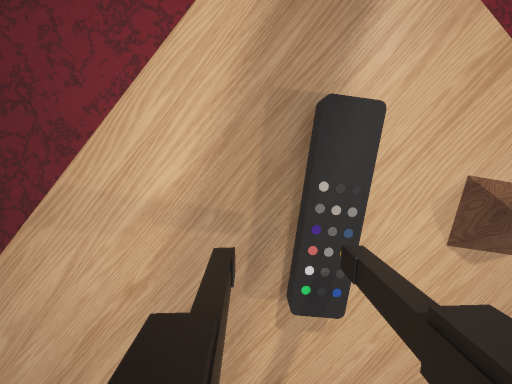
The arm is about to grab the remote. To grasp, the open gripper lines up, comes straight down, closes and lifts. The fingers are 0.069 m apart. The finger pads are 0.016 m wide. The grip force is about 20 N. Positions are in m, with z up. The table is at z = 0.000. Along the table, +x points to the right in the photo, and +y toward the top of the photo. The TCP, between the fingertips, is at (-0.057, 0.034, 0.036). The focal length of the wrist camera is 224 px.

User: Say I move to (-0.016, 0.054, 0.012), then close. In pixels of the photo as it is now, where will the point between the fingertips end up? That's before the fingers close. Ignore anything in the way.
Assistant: (337, 216)

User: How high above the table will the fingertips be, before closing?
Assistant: 0.012 m

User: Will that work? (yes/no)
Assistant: yes

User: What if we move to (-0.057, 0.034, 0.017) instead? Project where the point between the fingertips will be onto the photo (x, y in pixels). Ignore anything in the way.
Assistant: (283, 245)

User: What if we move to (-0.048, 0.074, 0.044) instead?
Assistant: (307, 198)
